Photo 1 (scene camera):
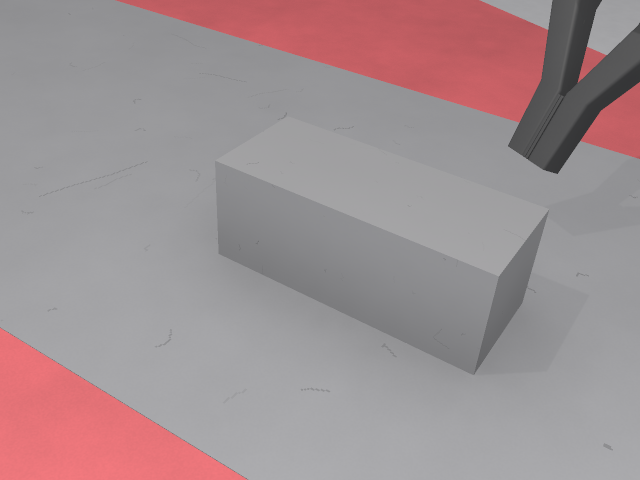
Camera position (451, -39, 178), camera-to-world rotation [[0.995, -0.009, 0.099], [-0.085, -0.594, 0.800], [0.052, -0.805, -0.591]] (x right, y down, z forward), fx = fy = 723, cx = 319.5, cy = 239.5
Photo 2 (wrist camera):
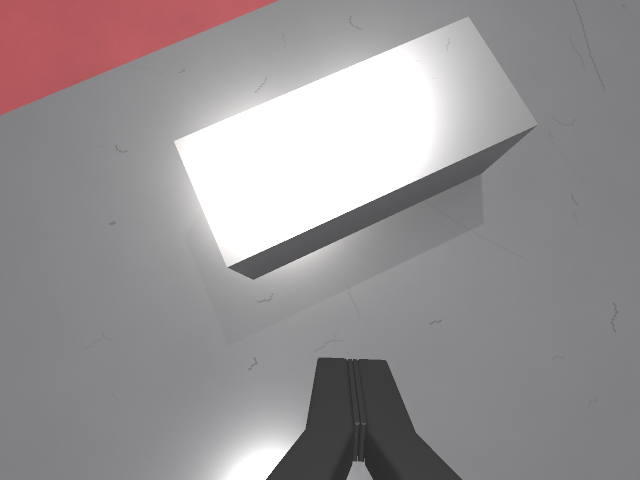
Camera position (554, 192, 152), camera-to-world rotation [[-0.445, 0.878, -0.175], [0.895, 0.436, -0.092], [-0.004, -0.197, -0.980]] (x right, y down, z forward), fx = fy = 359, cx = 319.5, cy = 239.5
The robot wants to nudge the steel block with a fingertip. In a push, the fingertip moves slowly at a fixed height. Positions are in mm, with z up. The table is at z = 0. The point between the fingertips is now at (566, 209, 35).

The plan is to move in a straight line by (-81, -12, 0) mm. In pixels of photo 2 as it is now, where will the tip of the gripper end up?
(419, 140)

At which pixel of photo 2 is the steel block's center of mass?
(351, 160)

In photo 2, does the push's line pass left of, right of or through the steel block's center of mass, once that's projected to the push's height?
Right of it

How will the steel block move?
It slides, and turns counterclockwise by about 20° (seen from above).

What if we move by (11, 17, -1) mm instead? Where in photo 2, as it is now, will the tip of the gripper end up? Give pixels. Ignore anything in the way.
(386, 434)

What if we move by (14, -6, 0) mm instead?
(312, 408)

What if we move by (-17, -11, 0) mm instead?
(343, 309)

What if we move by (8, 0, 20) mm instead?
(344, 417)

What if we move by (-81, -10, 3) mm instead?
(426, 139)
